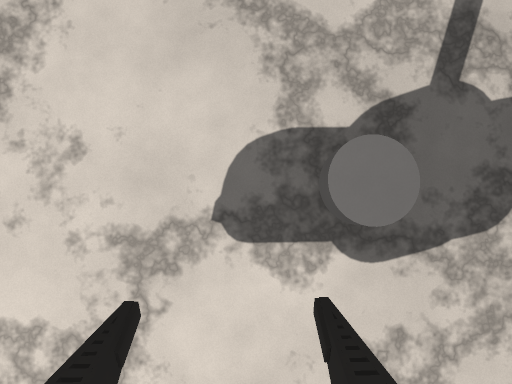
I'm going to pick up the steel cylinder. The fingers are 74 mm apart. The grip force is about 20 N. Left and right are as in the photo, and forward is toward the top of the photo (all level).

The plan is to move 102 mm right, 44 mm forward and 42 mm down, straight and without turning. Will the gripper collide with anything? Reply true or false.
true
